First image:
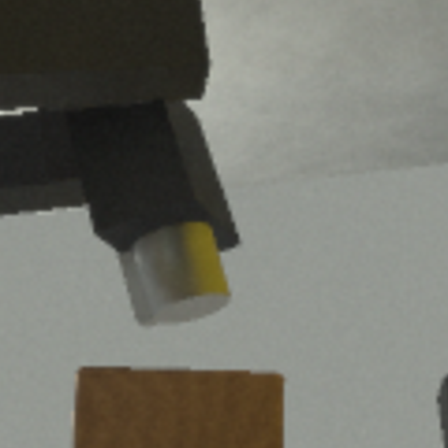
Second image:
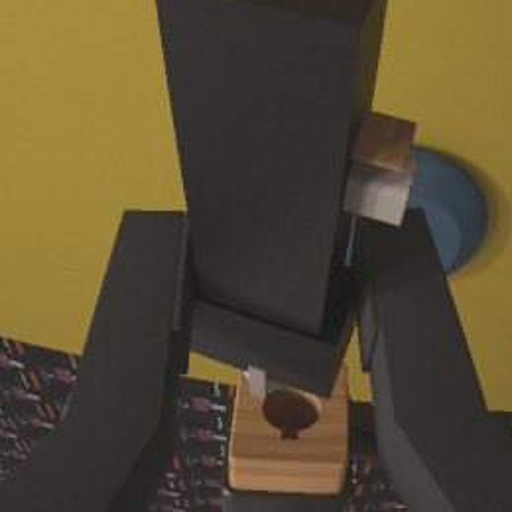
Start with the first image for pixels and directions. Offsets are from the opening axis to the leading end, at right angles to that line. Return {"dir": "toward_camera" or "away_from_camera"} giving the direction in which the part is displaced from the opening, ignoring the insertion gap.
{"dir": "away_from_camera"}

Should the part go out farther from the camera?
No

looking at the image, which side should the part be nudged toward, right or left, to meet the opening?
left

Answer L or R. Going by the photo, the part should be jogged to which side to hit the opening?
L

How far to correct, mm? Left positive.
1.0 mm

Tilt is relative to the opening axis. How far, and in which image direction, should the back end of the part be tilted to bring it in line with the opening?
17° to the right

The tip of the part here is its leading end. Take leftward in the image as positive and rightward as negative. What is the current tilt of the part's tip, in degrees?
-17°
